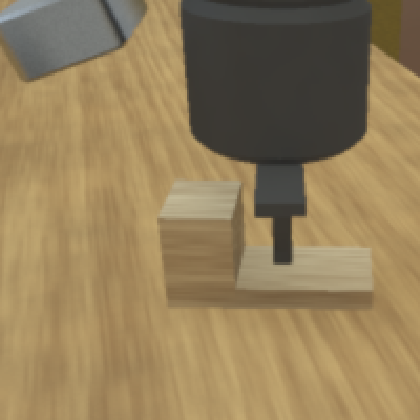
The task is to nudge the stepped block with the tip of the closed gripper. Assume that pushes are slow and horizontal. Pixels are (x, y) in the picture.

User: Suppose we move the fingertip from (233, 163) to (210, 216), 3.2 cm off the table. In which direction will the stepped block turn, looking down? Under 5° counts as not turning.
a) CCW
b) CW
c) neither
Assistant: a
